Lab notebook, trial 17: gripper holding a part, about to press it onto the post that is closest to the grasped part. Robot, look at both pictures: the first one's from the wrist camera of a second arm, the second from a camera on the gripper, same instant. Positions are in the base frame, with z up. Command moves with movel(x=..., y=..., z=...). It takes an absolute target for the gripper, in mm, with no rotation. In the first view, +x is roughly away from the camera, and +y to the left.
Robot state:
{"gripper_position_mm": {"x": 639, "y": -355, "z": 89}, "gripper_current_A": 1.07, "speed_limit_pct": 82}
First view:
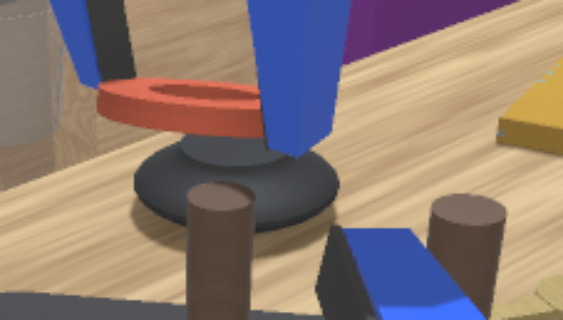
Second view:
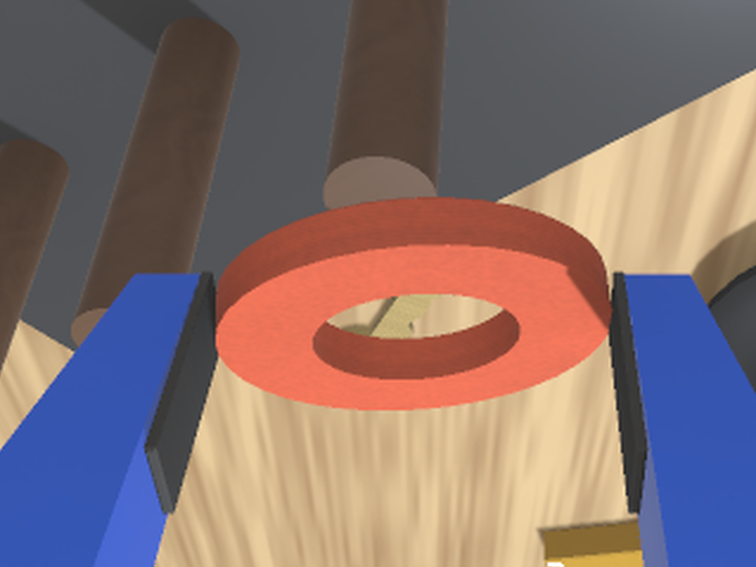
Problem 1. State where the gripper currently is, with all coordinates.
{"x": 639, "y": -355, "z": 89}
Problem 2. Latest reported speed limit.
82%
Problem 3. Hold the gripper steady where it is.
movel(x=639, y=-355, z=89)
